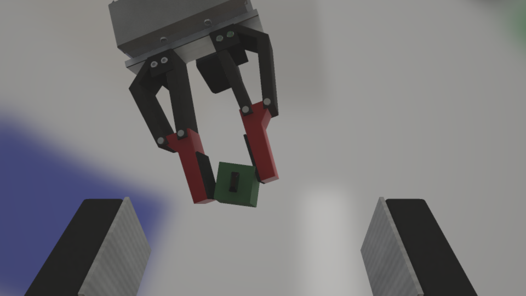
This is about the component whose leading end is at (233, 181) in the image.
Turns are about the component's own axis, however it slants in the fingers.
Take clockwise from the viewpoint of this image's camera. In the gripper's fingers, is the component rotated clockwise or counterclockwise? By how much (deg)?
clockwise, 26 deg
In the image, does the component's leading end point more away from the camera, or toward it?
toward
